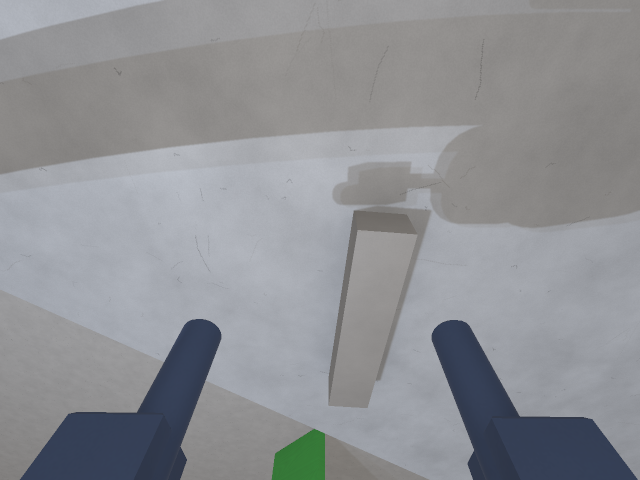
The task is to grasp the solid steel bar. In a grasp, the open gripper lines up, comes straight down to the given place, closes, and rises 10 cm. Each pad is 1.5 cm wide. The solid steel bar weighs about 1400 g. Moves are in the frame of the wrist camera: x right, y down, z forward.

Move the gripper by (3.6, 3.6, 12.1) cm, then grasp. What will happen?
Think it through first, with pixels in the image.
Open fingertips: (319, 328) and (418, 328)
Their height above the table: 1.7 cm
Way in: clear.
The fingers overlap it by 1.0 cm from their tips.
Width at the pads: 3.6 cm
Once gripped, the pads press on it about 5° from head-on.
Weight: about 1400 g
Center of mass: (361, 324), 0.1 cm horizontally from the middle of where it's gripped
The pads can hold that.
Answer: It's held firmly, and lifts cleanly.
